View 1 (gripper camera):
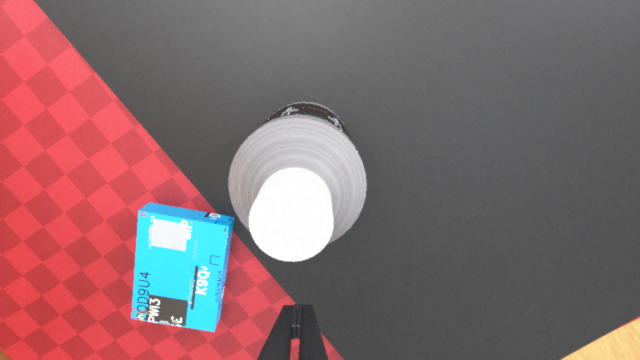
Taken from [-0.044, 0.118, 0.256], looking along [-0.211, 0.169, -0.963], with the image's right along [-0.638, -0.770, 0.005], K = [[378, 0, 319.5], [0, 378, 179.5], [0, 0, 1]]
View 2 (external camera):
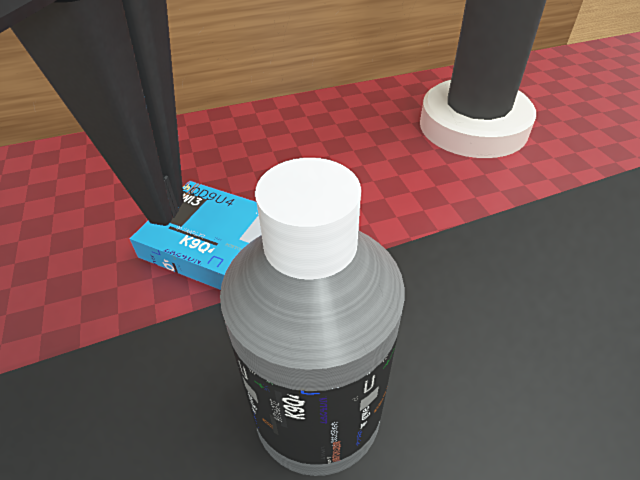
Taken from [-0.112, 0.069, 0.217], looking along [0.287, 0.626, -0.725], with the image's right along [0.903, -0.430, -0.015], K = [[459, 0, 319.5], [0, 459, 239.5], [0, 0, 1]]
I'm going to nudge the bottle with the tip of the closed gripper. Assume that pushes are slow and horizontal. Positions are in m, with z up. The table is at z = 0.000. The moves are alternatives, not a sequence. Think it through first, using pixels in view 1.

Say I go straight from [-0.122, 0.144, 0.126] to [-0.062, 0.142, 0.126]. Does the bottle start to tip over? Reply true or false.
Center of mass: [301, 166]
Path: [394, 280] to [298, 159]
The push is 0.126 m up, and the edge of the base is 0.030 m past the center of mass.
Tipping takes table friction over about 0.2, and most tables have more.
Answer: true

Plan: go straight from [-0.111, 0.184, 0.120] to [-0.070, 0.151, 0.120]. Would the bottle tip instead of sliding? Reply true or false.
Center of mass: [301, 166]
Path: [298, 310] to [293, 186]
The push is 0.120 m up, and the edge of the base is 0.030 m past the center of mass.
Tipping takes table friction over about 0.2, and most tables have more.
Answer: true
